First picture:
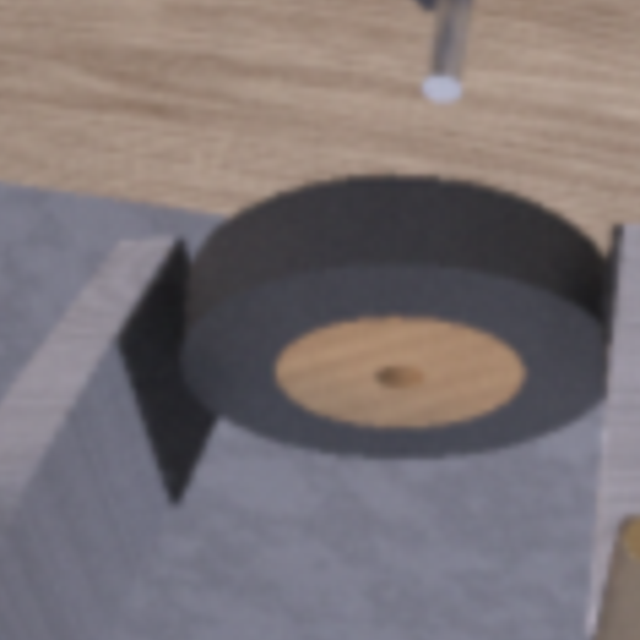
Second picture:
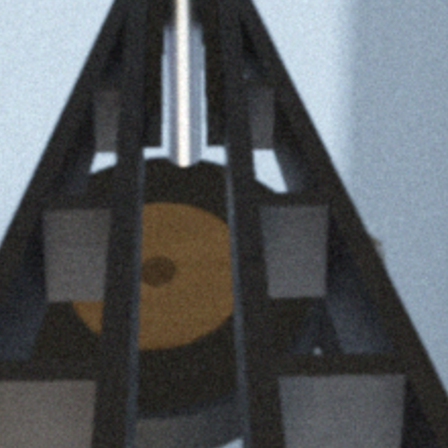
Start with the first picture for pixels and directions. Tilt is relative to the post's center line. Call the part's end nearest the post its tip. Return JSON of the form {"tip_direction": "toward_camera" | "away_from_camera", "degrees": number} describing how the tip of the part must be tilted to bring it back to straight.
{"tip_direction": "away_from_camera", "degrees": 3}

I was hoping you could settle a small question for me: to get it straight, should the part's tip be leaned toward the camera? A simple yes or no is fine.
No

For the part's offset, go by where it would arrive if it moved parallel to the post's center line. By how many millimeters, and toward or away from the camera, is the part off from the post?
5.2 mm away from the camera.

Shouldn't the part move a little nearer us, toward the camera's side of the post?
Yes

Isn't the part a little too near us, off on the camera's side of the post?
No

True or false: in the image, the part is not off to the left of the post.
False

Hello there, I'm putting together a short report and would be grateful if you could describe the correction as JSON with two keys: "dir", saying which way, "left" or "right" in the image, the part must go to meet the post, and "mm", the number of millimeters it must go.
{"dir": "right", "mm": 1.3}

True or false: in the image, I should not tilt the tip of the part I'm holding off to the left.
True

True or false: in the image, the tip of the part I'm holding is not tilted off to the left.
False
